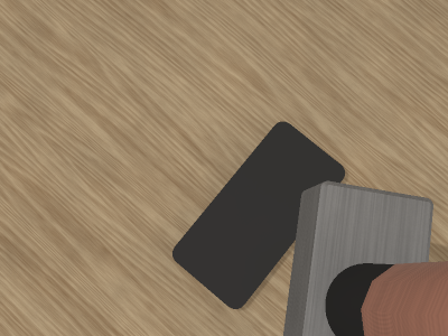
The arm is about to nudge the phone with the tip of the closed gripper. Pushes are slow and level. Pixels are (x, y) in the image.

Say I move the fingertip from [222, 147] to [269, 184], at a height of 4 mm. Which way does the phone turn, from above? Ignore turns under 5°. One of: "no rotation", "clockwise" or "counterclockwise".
clockwise
